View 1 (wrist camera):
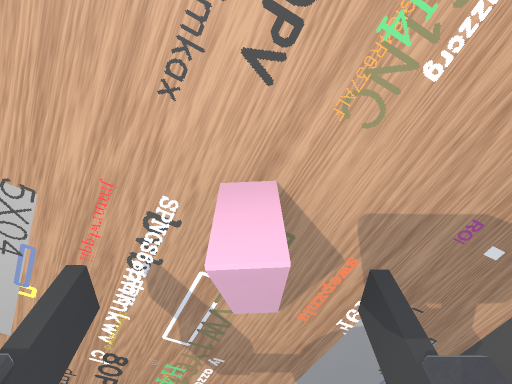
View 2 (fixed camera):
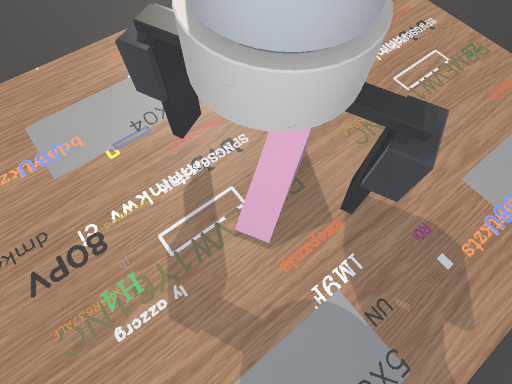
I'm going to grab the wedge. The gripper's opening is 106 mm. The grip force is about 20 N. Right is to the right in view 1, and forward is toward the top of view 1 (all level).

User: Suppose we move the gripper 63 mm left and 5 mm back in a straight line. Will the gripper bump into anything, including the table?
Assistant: Yes.
